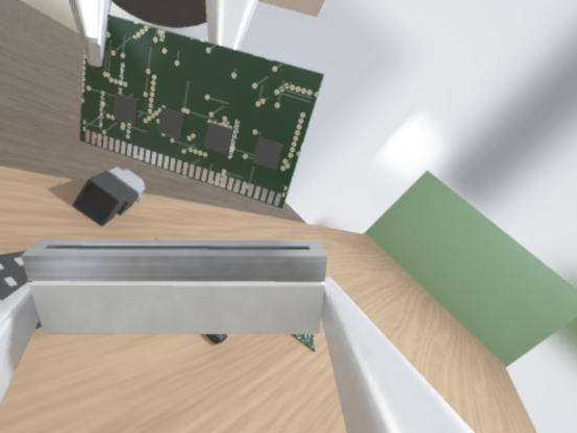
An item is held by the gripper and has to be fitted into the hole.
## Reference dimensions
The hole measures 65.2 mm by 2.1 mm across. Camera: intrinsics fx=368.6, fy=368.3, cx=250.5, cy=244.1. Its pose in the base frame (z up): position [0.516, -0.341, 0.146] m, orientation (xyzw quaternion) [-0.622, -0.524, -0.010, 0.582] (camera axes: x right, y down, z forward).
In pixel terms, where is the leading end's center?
(177,173)
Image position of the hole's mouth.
(178,247)
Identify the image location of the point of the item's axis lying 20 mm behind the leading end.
(189,101)
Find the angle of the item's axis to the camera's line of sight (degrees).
73
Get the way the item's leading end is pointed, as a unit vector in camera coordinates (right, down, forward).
[-0.24, 0.87, 0.43]
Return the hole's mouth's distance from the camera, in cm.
9.3 cm
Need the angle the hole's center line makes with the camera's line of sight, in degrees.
64
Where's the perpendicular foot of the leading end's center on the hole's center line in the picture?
(174,199)
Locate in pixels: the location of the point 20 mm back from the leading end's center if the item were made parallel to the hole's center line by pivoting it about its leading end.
(172,99)
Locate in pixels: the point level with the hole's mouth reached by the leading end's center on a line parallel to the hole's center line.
(180,213)
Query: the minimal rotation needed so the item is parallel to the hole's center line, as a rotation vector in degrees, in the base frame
[11, -8, -1]
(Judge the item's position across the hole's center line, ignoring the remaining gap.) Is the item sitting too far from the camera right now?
Yes
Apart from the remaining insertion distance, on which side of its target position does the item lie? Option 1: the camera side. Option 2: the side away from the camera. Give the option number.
2
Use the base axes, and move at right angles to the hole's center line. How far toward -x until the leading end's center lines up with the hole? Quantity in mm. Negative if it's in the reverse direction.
-21.1
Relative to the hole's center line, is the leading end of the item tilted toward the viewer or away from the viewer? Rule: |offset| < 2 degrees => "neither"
away
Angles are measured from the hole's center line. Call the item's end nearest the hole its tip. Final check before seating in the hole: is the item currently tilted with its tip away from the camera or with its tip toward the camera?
It is tilted with its tip 3° away from the camera.
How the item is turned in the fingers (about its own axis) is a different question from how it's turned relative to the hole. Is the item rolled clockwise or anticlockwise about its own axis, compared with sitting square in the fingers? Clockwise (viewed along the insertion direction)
clockwise
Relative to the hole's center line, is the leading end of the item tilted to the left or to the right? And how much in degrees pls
13 degrees left
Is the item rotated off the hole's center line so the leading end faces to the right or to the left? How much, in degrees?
13 degrees left
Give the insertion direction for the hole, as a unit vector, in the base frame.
[0.34, 0.51, -0.79]
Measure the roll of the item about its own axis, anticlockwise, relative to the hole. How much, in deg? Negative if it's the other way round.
-17
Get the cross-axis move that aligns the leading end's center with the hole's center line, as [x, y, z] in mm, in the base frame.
[21.1, -11.1, 1.8]
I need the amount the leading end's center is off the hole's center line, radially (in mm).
23.8
